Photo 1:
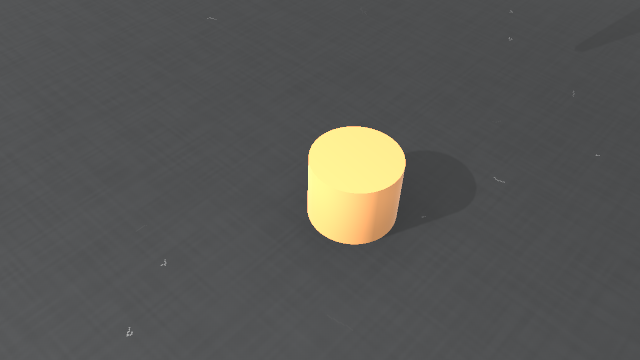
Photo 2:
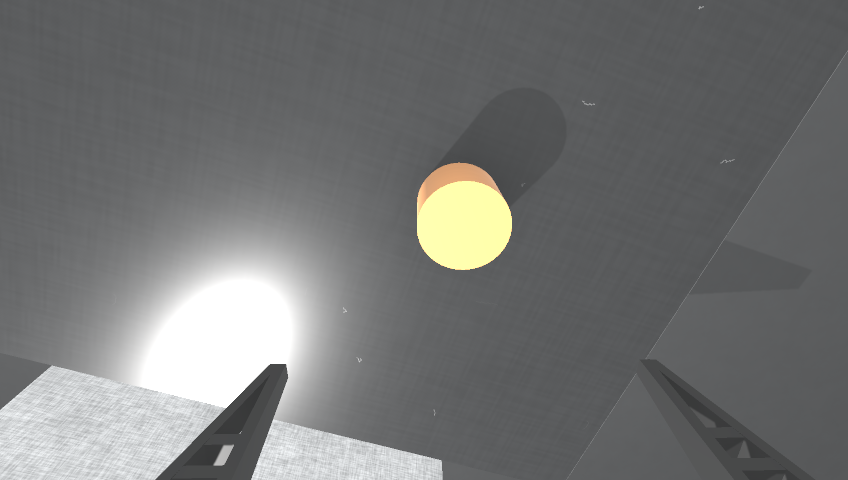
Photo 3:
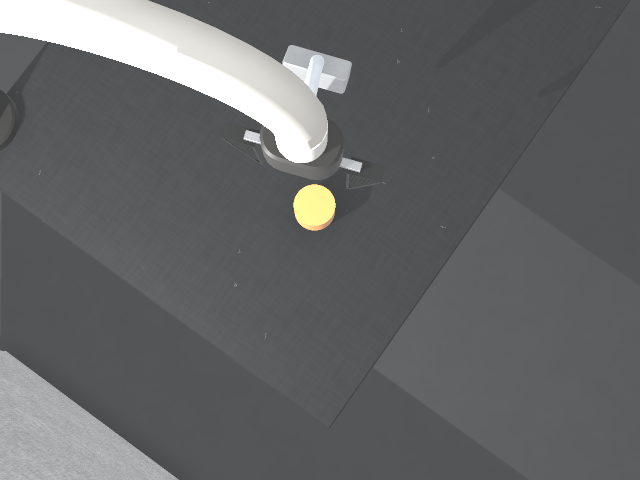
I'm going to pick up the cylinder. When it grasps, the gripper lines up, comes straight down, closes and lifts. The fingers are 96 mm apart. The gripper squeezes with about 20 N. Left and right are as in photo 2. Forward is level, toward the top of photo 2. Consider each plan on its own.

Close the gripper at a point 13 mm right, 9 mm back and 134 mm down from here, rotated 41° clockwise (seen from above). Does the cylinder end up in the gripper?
Yes

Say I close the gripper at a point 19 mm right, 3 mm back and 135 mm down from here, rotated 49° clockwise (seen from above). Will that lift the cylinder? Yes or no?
Yes

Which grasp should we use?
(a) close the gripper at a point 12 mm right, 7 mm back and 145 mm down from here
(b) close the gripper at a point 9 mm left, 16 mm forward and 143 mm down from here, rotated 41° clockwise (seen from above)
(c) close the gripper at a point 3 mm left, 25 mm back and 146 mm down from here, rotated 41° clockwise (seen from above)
(a)

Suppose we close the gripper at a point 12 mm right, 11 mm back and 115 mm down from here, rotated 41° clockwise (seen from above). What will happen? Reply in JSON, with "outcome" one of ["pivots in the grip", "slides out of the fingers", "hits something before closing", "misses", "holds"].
{"outcome": "misses"}

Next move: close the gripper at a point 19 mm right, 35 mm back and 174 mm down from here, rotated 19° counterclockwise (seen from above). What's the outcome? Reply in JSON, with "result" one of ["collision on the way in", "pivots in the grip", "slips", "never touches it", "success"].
{"result": "collision on the way in"}

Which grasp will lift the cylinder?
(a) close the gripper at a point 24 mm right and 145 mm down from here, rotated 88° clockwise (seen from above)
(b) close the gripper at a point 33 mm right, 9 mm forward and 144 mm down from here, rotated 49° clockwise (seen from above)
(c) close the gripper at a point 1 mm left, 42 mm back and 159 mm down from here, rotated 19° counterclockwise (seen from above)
(a)

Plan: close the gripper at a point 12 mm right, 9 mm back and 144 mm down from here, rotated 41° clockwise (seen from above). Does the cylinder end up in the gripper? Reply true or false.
true

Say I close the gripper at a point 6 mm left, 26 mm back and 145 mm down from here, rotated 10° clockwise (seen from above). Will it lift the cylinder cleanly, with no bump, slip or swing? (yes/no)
no

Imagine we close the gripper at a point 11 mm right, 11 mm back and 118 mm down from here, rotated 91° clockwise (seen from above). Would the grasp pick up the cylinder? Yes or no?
No
